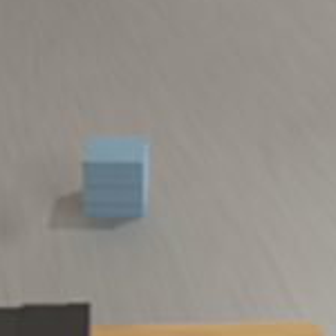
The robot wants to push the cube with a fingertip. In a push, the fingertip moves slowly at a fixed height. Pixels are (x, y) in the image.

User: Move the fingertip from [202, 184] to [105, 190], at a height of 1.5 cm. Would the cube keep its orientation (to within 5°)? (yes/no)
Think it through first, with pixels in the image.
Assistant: In the image, it goes mostly left.
The center of mass is at [115, 175].
The push's line passes below the center of mass.
Pushing left, below the center of mass, turns it clockwise.
Answer: no
